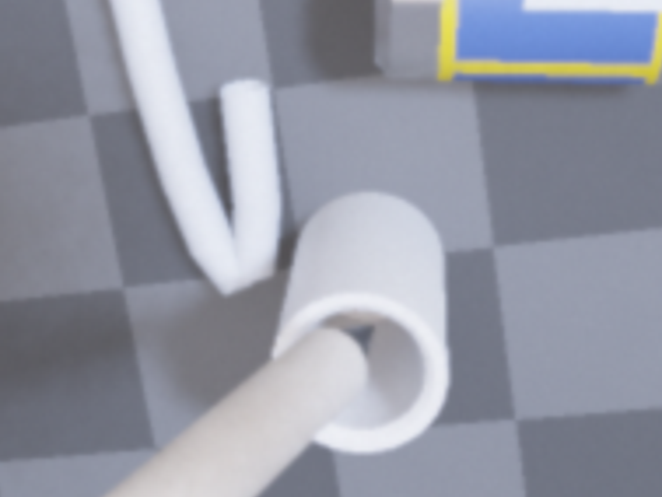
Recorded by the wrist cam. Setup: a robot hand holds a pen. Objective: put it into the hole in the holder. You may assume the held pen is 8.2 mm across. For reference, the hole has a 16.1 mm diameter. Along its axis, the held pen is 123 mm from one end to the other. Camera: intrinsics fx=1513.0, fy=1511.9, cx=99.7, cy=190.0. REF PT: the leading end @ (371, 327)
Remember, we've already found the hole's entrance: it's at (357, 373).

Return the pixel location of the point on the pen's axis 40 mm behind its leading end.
(226, 458)

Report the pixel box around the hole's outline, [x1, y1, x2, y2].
[290, 312, 426, 433]

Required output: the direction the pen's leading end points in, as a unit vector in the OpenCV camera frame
[0.47, -0.21, 0.86]

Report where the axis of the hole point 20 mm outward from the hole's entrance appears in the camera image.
(350, 452)

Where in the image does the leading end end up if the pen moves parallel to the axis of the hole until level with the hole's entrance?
(374, 288)

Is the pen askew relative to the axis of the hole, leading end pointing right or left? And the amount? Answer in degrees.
Right, 17 degrees

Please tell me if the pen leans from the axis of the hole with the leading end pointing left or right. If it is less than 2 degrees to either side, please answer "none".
Right

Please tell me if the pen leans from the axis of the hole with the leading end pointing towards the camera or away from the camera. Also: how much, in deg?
Away, 4 degrees

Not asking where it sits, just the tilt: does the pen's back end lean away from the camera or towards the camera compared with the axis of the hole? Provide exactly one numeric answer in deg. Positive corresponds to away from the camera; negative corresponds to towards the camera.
-4

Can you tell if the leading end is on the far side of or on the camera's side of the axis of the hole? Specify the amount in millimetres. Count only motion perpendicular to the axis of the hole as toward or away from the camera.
Camera's side, 11.2 mm
